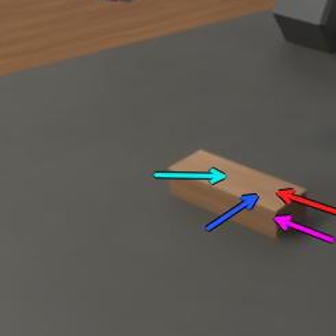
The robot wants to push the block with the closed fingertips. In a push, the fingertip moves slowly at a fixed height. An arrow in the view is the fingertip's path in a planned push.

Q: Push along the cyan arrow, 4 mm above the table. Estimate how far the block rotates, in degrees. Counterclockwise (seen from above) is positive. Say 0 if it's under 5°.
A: -17
